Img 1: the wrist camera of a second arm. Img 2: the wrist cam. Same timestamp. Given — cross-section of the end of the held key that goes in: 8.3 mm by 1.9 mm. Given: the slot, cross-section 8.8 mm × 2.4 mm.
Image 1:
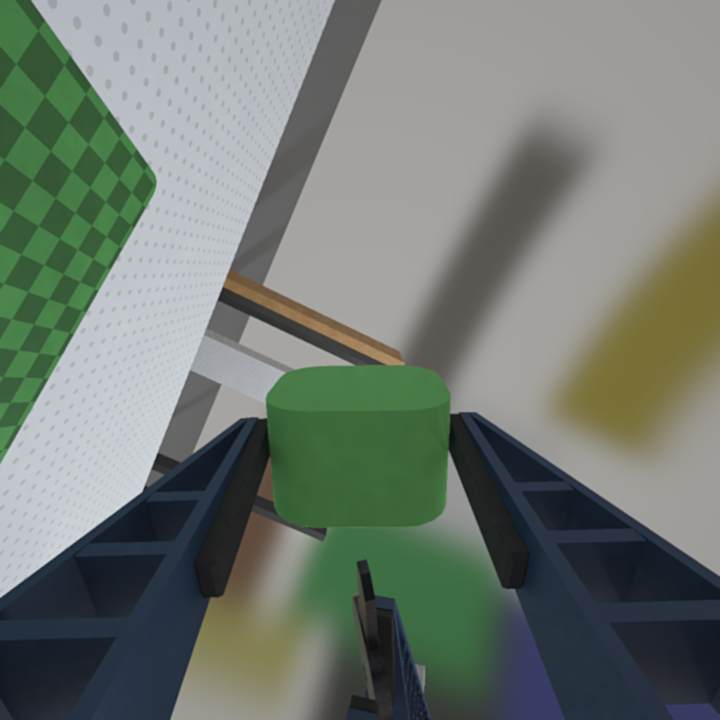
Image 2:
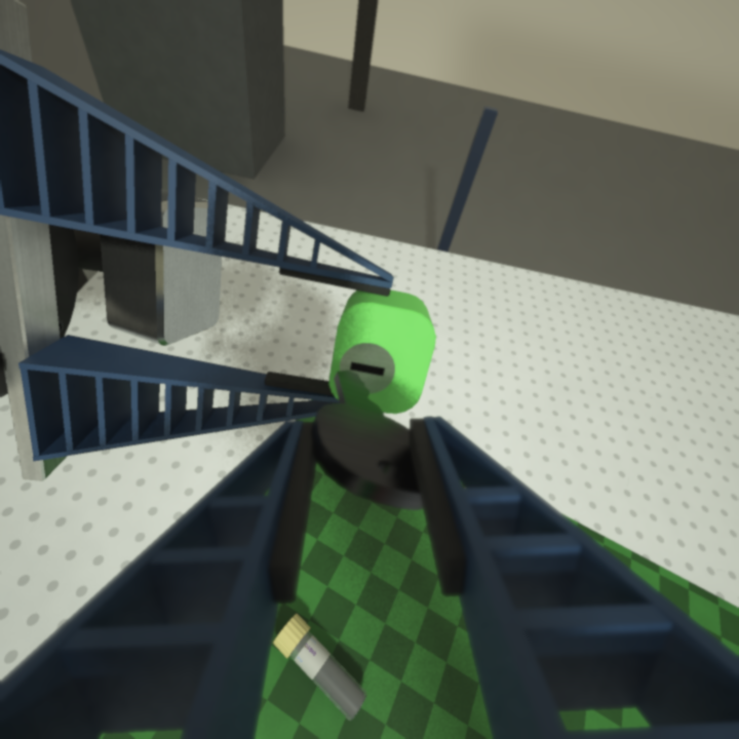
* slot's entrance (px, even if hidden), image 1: (345, 493)
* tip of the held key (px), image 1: (363, 566)
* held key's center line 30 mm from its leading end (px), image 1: (370, 658)
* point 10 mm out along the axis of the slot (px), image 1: (347, 542)
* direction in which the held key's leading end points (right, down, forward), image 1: [-0.06, -0.89, -0.46]
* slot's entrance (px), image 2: (367, 368)
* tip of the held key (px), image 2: (350, 375)
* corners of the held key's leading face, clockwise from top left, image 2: (347, 370), (357, 373), (354, 380), (344, 377)
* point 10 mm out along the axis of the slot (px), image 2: (365, 386)
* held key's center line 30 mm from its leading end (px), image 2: (378, 455)
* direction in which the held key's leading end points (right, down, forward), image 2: [-0.19, -0.40, 0.90]
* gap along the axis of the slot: 11.9 mm
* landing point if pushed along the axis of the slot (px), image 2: (355, 355)
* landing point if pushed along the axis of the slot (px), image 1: (362, 506)

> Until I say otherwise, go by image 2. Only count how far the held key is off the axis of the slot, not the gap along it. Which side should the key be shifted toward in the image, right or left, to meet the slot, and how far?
Right, 3.7 mm

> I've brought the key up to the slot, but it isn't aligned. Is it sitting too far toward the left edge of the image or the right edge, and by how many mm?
The left edge, 3.7 mm

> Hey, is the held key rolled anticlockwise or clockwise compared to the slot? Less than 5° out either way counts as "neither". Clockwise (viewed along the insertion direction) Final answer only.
clockwise

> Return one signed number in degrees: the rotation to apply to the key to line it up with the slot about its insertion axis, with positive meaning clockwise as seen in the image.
-14

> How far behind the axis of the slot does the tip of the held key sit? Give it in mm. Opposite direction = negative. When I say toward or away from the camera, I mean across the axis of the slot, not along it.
-3.0

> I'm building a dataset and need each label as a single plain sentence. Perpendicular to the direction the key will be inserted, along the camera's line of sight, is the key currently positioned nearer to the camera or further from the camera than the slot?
It is positioned nearer to the camera.

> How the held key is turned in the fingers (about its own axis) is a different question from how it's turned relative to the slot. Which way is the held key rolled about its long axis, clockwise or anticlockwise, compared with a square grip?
clockwise

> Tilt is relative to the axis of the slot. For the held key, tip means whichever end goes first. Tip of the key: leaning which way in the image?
Left

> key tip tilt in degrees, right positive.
-13
